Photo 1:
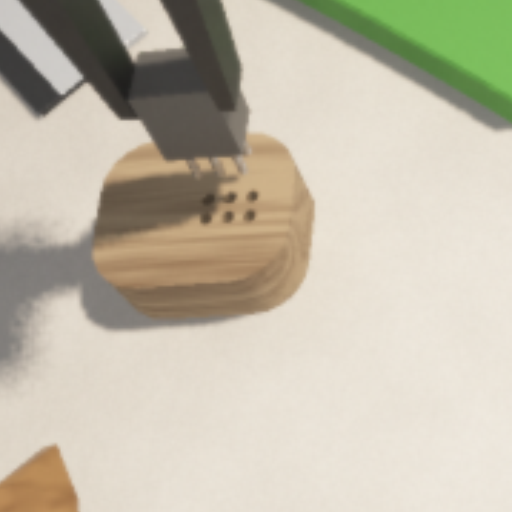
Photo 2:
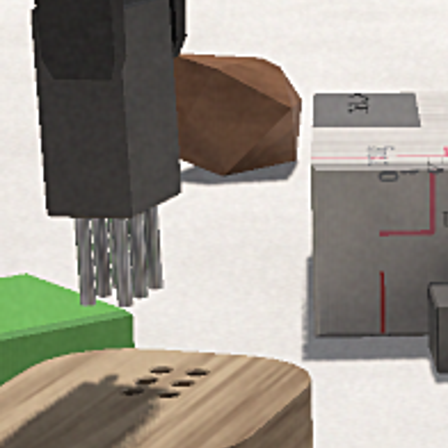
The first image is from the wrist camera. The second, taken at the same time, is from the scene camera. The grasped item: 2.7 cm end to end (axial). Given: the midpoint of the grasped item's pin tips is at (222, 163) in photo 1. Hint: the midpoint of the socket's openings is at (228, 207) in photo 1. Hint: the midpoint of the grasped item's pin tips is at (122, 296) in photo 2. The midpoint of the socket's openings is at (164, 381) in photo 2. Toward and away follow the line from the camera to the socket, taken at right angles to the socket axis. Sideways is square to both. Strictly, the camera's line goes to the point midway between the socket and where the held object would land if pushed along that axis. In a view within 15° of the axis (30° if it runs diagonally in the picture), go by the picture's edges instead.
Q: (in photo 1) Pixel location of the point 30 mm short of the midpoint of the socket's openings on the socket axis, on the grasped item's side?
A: (168, 118)
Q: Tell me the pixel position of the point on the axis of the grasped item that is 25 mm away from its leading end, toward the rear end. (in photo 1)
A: (176, 78)
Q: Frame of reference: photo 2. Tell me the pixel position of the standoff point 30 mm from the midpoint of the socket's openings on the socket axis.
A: (151, 57)
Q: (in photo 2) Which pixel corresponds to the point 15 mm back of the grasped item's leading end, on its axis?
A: (110, 134)
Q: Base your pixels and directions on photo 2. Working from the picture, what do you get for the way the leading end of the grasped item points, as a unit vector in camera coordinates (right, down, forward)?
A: [0.01, 0.97, 0.25]
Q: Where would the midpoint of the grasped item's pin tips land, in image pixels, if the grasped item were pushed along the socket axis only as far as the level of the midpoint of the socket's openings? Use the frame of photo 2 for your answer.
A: (126, 376)
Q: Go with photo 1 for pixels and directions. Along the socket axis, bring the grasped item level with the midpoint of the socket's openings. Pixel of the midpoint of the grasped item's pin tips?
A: (236, 184)
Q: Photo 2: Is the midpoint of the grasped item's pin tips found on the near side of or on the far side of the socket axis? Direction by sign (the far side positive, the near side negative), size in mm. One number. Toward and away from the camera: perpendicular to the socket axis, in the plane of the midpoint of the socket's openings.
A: +2.3
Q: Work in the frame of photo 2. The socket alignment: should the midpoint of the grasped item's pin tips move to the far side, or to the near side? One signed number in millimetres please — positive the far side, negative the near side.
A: -2.3
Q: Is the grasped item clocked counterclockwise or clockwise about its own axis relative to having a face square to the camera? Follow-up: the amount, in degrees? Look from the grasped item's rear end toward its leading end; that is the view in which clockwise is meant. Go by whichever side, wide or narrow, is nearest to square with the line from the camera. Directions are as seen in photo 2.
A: Clockwise, 24°
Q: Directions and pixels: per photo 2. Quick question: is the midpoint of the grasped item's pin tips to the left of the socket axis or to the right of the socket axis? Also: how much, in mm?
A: Left, 3.4 mm
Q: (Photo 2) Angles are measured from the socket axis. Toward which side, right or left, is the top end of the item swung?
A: left
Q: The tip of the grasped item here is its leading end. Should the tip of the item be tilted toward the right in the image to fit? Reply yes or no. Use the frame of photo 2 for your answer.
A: no
